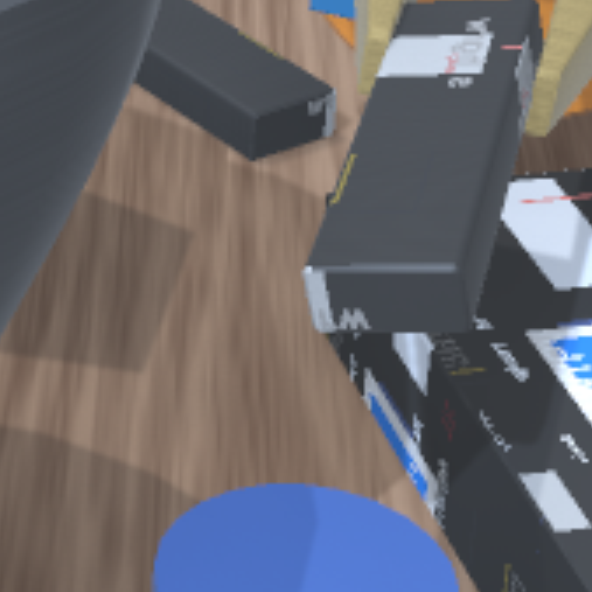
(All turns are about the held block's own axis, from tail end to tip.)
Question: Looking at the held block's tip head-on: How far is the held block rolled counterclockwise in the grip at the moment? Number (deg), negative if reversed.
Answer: 18
